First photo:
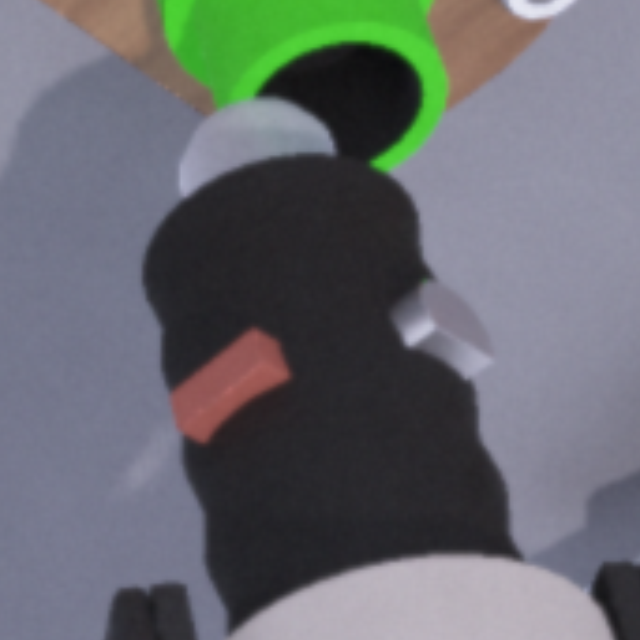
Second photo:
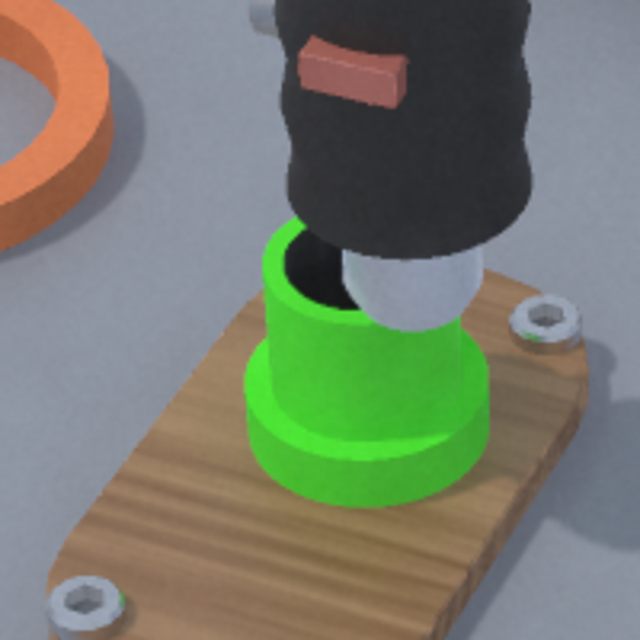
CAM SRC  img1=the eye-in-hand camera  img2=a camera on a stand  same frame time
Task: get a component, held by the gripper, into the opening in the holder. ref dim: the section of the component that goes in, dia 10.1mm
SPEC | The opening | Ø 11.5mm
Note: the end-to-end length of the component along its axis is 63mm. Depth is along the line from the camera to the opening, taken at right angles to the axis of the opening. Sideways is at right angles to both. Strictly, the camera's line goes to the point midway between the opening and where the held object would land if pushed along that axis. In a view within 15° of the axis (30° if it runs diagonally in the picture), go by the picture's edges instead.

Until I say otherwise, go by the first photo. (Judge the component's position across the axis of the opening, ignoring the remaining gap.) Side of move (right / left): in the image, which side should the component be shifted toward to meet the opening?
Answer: Right
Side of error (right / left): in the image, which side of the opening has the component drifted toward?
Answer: Left
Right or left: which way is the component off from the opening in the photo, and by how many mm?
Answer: Left, 5.8 mm
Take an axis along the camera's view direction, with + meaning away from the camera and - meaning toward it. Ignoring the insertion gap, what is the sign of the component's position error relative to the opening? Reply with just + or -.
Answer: +
